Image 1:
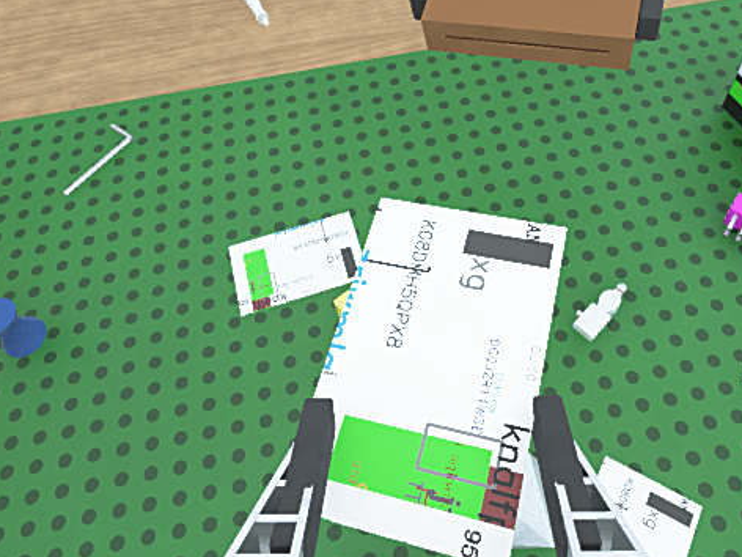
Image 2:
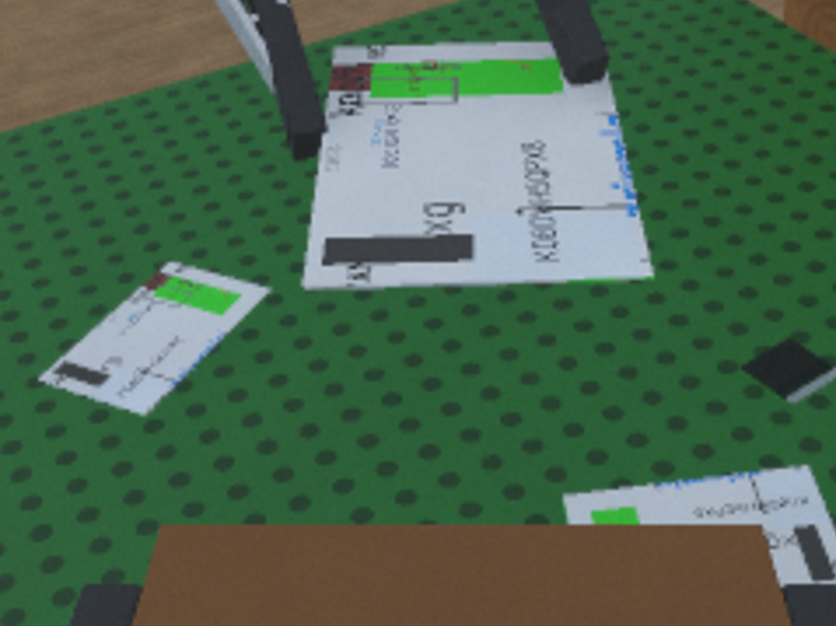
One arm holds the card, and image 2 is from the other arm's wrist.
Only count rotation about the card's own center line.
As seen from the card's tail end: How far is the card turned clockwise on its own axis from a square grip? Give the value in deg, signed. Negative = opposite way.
-6

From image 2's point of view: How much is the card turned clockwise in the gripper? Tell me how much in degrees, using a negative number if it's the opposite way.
+6

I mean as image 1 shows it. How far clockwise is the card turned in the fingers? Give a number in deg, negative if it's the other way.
-6
